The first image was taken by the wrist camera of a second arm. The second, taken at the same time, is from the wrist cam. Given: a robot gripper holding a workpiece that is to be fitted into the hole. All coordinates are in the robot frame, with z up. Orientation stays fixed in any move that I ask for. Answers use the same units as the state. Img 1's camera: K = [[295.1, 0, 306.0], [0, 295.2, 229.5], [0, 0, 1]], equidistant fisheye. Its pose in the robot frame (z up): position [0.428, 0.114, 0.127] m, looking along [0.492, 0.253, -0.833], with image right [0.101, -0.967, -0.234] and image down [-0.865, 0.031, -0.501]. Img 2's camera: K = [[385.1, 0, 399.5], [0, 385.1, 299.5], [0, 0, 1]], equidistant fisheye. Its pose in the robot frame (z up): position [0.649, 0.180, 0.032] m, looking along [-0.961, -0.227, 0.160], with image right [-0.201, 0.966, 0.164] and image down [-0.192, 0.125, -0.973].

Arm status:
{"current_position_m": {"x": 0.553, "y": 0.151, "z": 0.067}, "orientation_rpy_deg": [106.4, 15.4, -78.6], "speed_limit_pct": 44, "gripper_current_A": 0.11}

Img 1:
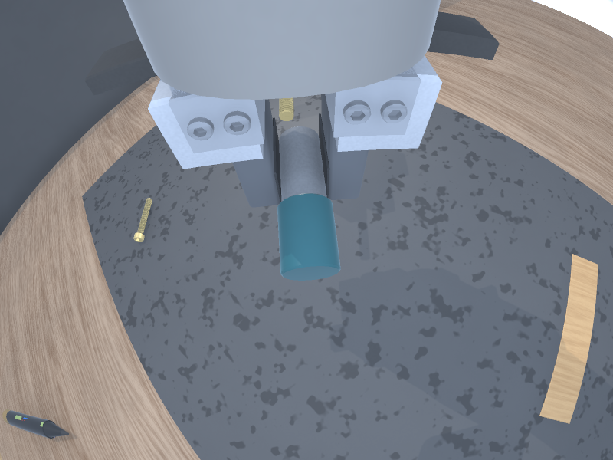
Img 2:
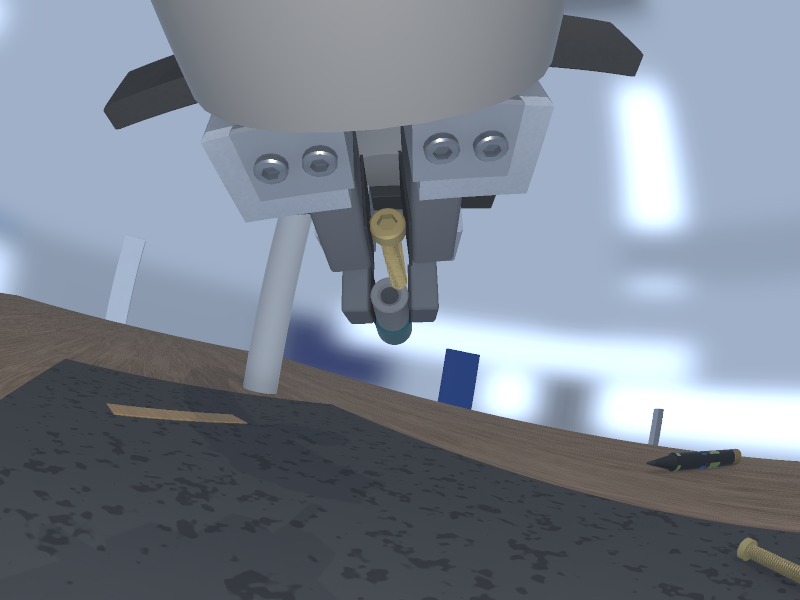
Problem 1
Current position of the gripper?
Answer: {"x": 0.553, "y": 0.151, "z": 0.067}

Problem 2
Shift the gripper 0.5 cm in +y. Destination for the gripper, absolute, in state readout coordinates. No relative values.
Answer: {"x": 0.553, "y": 0.156, "z": 0.067}
